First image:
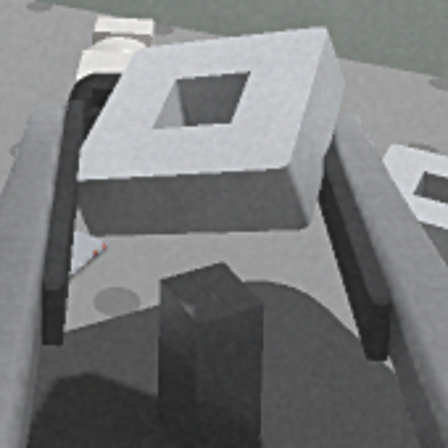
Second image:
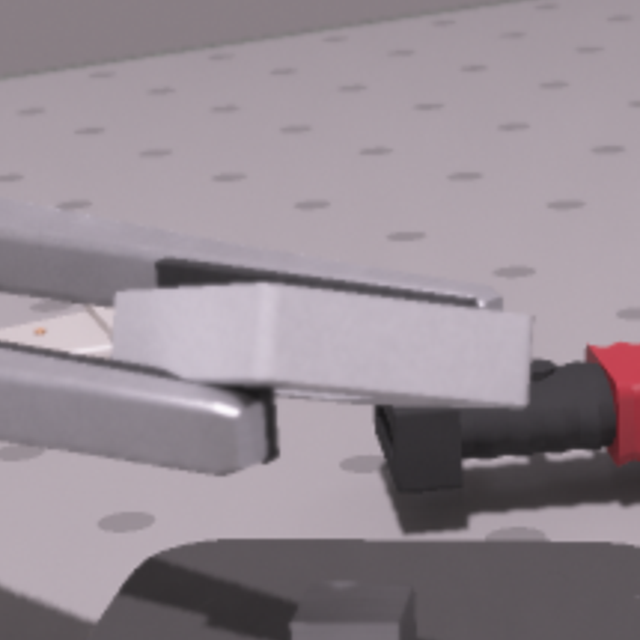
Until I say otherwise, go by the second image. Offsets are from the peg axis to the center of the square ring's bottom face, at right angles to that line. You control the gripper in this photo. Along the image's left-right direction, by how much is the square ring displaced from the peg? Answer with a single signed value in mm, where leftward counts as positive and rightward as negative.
+2.5 mm

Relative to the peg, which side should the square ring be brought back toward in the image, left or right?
Right

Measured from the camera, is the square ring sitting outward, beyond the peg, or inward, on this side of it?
Outward

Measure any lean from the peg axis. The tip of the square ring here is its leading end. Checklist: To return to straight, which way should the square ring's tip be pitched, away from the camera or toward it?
The tip should be pitched 19° away from the camera.

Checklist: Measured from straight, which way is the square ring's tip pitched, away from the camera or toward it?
The tip is pitched 19° toward the camera.

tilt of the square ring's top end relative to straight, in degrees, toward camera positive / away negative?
-19°

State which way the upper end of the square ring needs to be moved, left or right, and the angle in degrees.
Left, 8 degrees

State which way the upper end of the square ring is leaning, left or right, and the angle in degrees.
Right, 8 degrees
